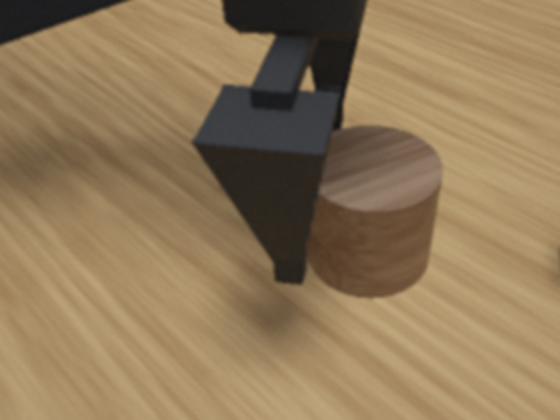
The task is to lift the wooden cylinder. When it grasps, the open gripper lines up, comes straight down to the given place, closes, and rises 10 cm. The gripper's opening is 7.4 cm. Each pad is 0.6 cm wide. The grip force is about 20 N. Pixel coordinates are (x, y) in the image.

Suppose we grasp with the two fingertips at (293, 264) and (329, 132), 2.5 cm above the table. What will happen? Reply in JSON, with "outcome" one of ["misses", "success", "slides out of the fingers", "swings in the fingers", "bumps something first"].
{"outcome": "slides out of the fingers"}
